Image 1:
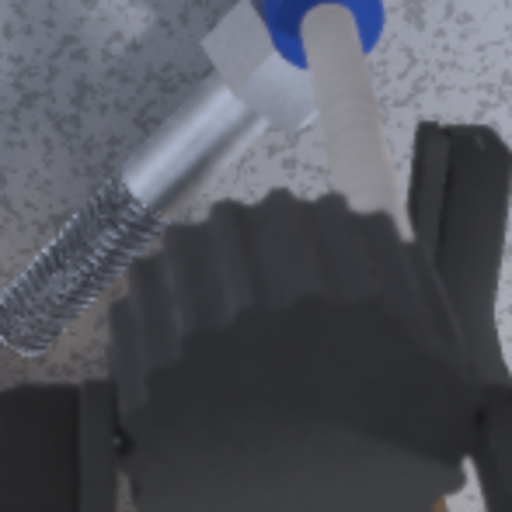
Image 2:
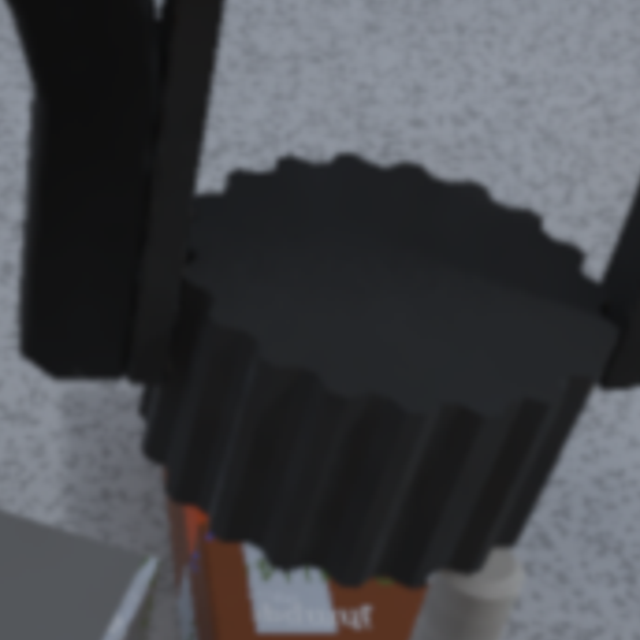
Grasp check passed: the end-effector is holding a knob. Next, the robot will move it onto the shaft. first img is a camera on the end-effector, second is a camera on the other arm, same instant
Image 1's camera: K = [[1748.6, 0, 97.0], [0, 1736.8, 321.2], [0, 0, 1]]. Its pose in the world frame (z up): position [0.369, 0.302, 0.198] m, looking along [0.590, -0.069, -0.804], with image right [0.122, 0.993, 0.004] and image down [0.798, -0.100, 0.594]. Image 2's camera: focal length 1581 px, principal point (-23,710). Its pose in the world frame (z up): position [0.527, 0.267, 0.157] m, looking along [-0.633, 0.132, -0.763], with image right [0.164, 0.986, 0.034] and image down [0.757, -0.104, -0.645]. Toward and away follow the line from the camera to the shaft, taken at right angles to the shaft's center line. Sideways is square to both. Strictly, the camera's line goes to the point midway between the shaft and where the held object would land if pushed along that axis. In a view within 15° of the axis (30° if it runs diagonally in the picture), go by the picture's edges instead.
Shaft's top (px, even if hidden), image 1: (398,320)
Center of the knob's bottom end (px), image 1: (275,331)
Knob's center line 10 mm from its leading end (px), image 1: (295,412)
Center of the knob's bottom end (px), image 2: (335,446)
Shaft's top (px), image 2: (484,560)
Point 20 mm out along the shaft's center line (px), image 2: (580,314)
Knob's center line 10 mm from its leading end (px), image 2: (379,321)
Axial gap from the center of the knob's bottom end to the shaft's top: 6.7 mm
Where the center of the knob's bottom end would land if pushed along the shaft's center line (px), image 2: (315,521)
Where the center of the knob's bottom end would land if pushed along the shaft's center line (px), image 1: (267,282)

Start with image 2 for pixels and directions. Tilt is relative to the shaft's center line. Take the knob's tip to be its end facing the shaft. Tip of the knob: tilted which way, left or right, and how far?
3.4° to the left

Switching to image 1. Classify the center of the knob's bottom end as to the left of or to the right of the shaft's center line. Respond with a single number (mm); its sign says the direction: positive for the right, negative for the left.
-9.8

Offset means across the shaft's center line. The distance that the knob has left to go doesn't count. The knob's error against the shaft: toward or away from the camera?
Toward

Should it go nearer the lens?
No
